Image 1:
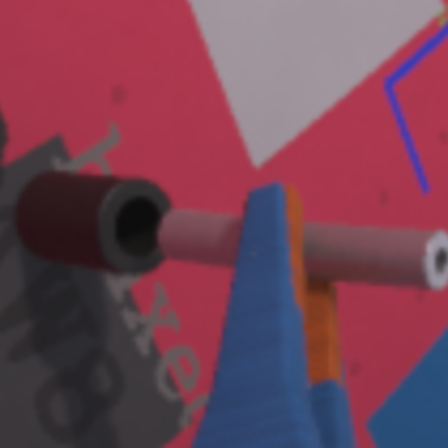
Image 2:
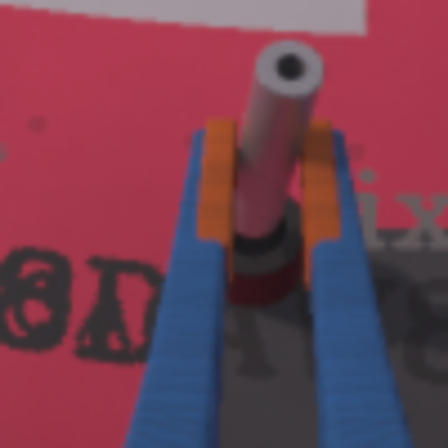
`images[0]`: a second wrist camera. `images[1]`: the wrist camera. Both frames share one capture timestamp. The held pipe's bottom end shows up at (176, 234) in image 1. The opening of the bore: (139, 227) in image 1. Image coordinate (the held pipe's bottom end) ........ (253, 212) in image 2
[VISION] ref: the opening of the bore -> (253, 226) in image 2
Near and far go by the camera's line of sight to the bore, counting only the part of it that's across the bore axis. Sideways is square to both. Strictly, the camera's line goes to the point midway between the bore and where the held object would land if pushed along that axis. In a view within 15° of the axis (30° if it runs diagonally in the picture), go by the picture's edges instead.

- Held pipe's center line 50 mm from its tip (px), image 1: (425, 259)
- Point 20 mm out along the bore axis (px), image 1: (214, 235)
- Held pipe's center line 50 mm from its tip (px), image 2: (288, 77)
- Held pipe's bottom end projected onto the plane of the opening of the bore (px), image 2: (253, 229)
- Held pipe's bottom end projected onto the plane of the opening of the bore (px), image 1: (137, 229)
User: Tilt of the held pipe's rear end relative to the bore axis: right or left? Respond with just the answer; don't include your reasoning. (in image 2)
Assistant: Right
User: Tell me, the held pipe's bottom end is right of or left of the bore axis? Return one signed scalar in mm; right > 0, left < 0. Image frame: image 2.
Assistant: 0
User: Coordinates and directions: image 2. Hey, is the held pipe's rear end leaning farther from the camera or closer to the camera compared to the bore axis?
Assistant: Farther
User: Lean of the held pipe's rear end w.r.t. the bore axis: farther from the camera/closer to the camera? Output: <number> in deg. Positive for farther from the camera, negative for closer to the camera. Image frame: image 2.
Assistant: +5
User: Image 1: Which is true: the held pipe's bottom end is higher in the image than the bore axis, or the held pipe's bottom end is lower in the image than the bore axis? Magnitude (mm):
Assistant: 0 mm
